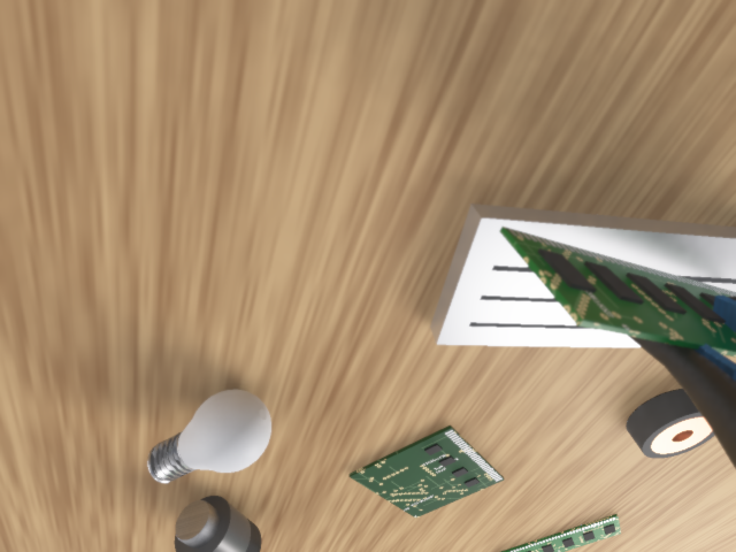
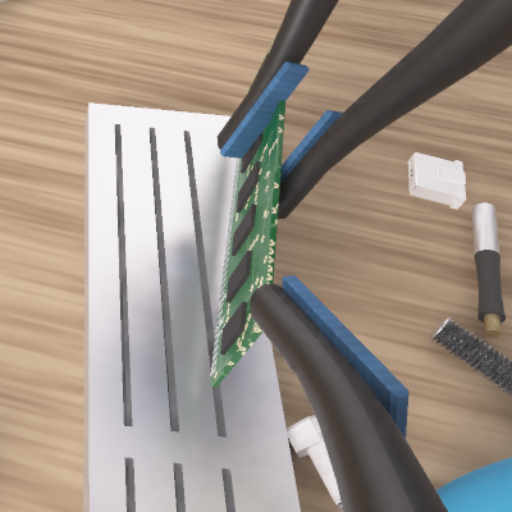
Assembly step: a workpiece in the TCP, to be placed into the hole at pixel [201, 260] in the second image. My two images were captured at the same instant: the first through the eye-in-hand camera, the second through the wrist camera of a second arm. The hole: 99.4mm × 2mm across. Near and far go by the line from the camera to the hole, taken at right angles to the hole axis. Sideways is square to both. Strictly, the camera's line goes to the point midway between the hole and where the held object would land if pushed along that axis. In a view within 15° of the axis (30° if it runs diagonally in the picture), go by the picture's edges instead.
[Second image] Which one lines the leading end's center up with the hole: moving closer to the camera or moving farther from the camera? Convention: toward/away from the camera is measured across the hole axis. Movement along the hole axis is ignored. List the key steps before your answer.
The second image: leading end at x=231, y=224, hole at x=201, y=260
The first image: leading end at x=642, y=268, hole at x=639, y=276
Let g be the gap along the axis, d the offset away from the second image's camera, and s the offset to the right in the second image
s ≈ 2.4 mm
In the second image it looks 12.5 mm out along the axis: 0.62 g + 0.78 d - 0.01 s = 12.5
In the first image it looks -1.1 mm out along the axis: 0.81 g - 0.59 d - 0.02 s = -1.1
Solving: g = 6.6 mm, d = 10.8 mm
Answer: closer
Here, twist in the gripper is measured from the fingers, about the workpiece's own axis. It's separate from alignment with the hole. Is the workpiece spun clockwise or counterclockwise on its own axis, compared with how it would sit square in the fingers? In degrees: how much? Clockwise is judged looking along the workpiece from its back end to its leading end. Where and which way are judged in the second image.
clockwise, 29 degrees
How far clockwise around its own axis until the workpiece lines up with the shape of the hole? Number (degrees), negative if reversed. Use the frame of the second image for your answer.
-12
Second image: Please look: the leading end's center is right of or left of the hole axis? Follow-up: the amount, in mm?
right, 2.4 mm
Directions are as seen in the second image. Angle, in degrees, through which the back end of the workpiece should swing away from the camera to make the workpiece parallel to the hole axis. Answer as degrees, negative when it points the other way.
1
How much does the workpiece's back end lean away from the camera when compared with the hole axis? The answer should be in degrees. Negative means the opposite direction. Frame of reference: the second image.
-1
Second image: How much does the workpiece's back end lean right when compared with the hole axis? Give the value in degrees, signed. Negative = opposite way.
1
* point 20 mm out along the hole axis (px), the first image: x=687, y=319
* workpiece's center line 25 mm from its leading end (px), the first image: x=715, y=329
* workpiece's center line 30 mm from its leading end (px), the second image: x=273, y=153
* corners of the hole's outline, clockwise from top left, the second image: x=183, y=135, x=190, y=136, x=225, y=428, x=217, y=427
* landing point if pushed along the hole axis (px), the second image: x=224, y=237
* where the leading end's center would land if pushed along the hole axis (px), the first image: x=628, y=255
